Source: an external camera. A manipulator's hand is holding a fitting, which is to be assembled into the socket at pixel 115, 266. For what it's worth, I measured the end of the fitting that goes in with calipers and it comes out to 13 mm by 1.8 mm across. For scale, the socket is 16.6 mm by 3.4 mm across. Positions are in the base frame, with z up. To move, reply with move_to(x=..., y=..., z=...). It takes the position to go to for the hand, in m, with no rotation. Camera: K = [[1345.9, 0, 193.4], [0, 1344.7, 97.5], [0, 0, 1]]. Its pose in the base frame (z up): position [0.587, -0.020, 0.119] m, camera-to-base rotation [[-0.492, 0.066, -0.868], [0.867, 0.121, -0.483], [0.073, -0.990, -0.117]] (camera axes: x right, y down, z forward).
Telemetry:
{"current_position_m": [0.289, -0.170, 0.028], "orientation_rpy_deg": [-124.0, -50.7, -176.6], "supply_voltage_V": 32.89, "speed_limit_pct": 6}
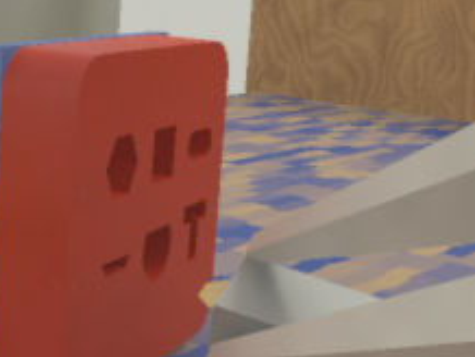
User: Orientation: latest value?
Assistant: [-124.0, -50.7, -176.6]
